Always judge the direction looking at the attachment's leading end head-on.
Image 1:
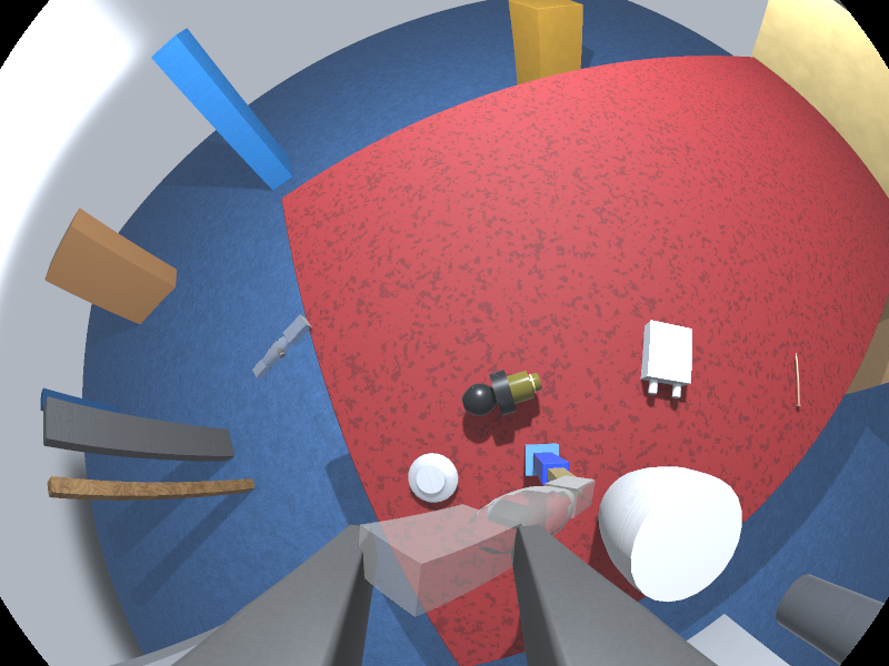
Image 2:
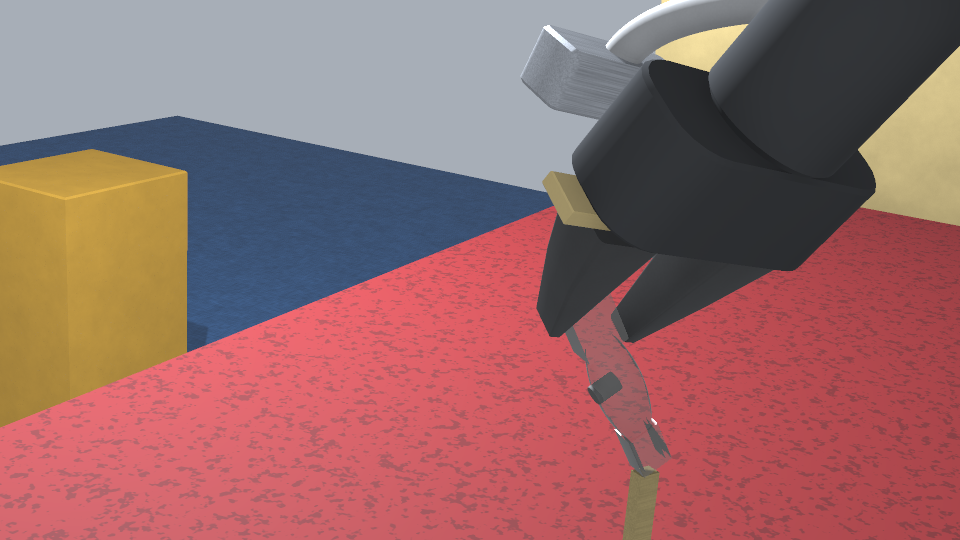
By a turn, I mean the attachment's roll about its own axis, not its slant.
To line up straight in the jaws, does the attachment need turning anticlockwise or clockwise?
Clockwise
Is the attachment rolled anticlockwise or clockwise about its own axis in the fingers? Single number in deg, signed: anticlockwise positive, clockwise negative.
9
